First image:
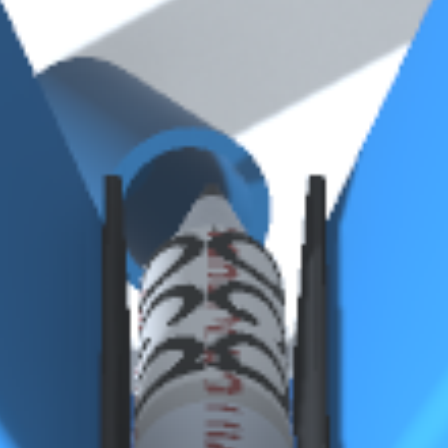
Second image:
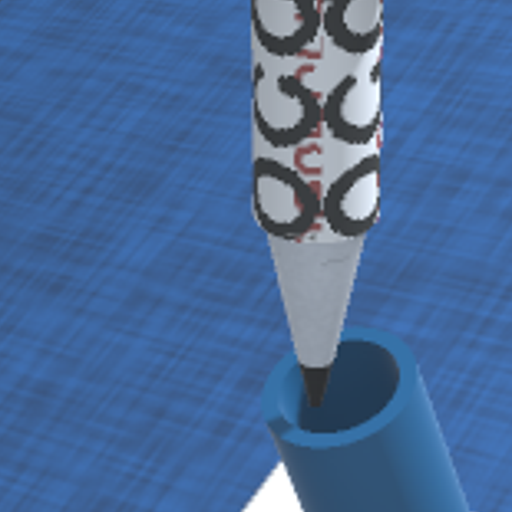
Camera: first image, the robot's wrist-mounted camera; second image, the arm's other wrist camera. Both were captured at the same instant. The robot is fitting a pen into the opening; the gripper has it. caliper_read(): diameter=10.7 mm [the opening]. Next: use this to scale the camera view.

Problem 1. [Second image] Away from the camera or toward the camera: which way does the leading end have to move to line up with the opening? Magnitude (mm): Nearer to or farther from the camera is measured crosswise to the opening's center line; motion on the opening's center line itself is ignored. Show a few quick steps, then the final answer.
The second image: leading end at (315, 404), opening at (338, 385)
The first image: leading end at (211, 190), opening at (186, 215)
Let g be the gap along the axis, d the offset away from the second image's camera, and s the offset to the right in the second image
s ≈ -2.4 mm
In the second image it looks -0.7 mm out along the axis: 0.73 g + 0.68 d + 0.01 s = -0.7
In the first image it looks -2.7 mm across the axis (down is positive): 0.58 d + 0.81 s = -2.7
Solving: g = 0.3 mm, d = -1.3 mm
Answer: away, 1.3 mm
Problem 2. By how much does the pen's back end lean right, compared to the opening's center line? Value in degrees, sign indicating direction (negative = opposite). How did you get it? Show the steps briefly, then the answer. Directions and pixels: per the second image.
Leading end at (315, 404)
30 mm back along its center line: (316, 83)
If it were straight, that would be at (208, 134)
The difference has a component of 120.4 px right
At about 12.82 px/mm, that's 120.4 / 12.82 = 9.4 mm
Its back end leans asin(9.4 / 30) = 18° that way, so its leading end points left
Answer: 18
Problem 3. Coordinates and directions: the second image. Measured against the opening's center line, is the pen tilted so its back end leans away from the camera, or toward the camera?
away
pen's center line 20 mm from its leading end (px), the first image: (212, 301)
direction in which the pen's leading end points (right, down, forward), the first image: [0.01, -0.50, 0.87]
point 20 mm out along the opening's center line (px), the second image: (271, 211)
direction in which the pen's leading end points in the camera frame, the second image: [0.00, 0.93, 0.36]
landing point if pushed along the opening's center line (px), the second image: (316, 406)
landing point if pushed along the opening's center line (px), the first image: (210, 189)
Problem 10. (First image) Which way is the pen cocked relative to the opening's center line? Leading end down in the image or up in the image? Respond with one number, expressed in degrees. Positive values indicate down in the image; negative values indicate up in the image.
-11
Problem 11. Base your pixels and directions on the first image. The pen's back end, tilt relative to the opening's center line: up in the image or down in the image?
down
